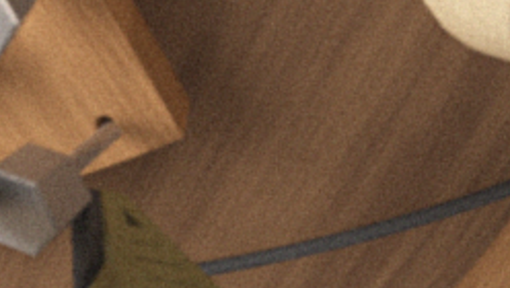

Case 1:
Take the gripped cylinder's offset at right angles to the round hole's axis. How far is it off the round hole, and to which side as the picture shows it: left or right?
2 mm to the right

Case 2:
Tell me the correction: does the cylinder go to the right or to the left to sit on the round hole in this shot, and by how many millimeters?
To the left, 2 millimeters

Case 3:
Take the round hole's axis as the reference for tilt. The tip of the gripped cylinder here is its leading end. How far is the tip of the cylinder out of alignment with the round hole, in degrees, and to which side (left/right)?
17 degrees, right
